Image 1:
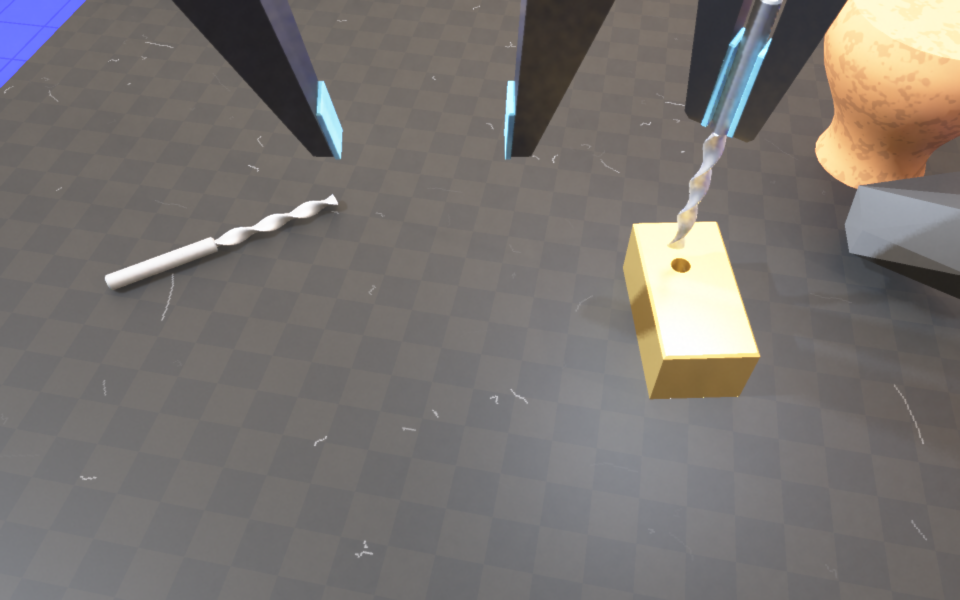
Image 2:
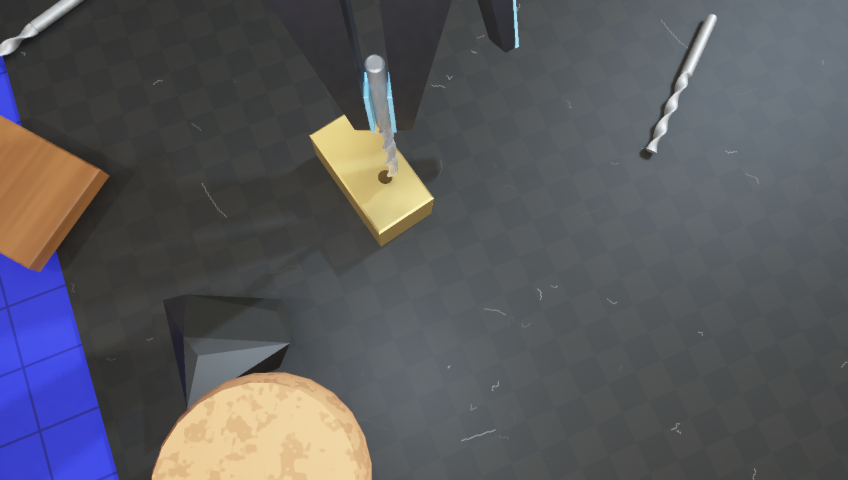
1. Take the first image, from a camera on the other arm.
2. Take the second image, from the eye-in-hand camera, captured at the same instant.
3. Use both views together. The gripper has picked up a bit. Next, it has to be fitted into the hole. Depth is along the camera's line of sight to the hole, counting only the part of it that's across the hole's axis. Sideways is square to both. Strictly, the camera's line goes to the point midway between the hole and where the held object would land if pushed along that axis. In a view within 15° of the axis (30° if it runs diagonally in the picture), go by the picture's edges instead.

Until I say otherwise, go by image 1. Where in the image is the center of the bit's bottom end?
(675, 246)

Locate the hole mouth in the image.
(680, 265)

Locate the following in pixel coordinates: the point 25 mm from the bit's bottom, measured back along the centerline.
(705, 168)

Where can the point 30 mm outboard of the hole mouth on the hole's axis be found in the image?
(711, 171)

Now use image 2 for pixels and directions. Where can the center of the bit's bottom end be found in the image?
(392, 172)

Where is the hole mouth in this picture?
(385, 176)

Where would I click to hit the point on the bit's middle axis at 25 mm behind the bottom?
(387, 140)

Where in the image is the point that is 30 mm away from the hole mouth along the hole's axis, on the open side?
(382, 138)

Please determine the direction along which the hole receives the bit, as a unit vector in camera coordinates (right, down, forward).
[-0.05, 0.24, 0.97]

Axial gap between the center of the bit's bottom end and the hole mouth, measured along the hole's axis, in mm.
4.9 mm

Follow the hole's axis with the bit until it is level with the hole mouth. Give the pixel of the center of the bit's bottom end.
(393, 178)

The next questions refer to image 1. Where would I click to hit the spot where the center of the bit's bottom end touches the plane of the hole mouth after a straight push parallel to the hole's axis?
(671, 259)

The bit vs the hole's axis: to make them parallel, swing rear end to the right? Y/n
no

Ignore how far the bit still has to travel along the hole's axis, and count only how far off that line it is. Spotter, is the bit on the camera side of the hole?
No

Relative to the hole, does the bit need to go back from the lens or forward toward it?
Forward toward the lens, 0.9 mm.

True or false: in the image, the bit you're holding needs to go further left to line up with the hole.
False

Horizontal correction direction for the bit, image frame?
right
